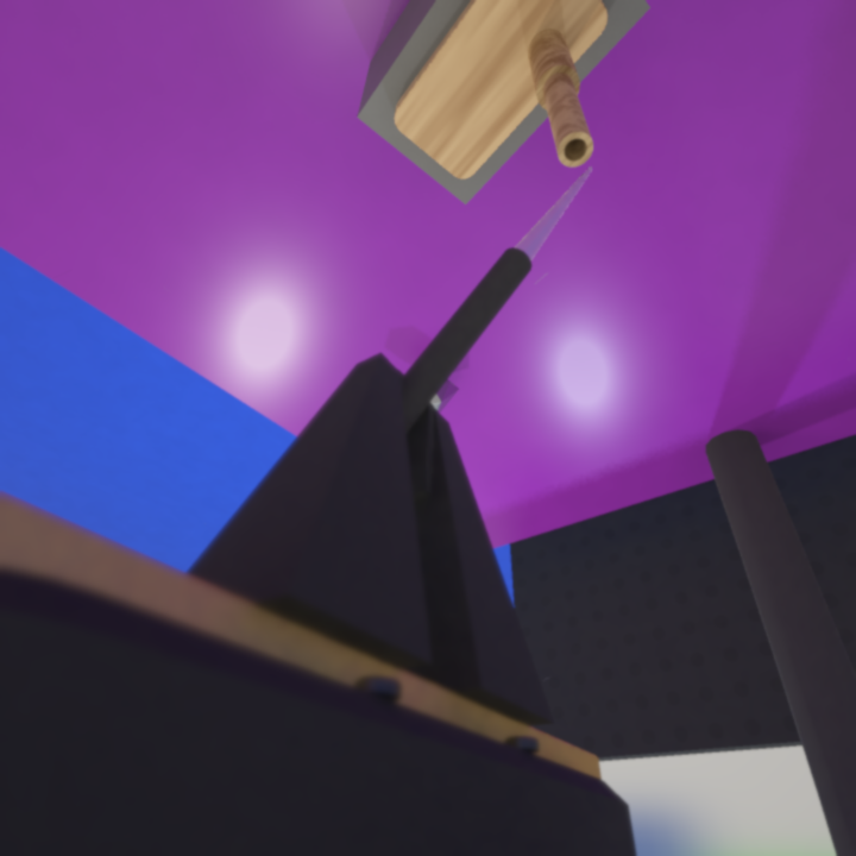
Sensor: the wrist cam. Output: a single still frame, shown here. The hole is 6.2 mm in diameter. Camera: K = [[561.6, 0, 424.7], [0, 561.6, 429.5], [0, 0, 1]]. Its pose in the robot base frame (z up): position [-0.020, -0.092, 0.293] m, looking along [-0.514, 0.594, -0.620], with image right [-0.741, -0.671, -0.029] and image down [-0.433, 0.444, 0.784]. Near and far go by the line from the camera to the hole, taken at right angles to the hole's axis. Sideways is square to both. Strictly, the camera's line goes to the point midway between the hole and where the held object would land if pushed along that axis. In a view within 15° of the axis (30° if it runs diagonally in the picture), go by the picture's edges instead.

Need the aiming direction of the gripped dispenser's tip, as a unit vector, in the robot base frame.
[-0.30, -0.44, -0.85]
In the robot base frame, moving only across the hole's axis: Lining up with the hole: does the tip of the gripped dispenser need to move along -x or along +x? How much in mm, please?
2.1 mm +x
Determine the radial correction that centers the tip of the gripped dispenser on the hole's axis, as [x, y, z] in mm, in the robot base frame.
[2.1, 1.7, 0.0]
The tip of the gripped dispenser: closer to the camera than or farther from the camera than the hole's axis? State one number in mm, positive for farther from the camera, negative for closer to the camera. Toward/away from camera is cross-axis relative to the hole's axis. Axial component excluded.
1.4
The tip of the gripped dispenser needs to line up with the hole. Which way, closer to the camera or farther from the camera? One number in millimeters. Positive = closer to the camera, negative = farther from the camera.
1.4
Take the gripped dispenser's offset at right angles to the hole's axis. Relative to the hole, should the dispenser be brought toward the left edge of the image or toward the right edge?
It should be brought toward the left edge.
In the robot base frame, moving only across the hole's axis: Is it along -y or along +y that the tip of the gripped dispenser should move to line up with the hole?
+y
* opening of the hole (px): (575, 149)
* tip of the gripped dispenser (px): (590, 168)
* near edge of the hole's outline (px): (572, 139)
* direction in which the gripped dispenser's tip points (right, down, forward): [0.54, -0.73, 0.42]
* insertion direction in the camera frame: [0.03, -0.78, 0.62]
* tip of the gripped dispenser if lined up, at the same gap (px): (580, 167)
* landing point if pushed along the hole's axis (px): (585, 150)
